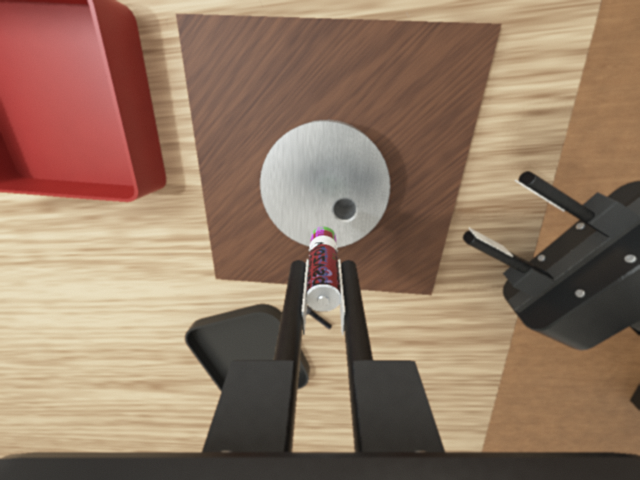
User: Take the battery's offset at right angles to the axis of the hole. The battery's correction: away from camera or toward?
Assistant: Toward the camera.
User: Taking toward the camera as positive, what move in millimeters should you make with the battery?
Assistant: 2 mm
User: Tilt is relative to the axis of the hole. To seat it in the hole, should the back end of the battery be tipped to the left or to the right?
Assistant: left
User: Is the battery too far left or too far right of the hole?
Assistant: left
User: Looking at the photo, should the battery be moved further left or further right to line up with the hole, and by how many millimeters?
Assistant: Further right, 12 mm
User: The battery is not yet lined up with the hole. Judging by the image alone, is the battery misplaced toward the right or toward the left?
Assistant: Toward the left
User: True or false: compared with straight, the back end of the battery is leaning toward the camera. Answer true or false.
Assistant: false
